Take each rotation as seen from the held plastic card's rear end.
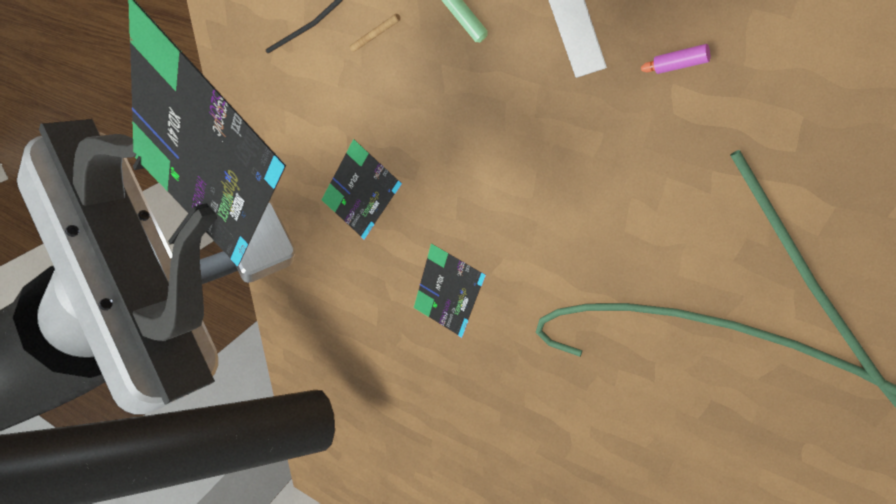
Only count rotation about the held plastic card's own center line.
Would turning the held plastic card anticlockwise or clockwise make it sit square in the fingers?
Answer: Anticlockwise
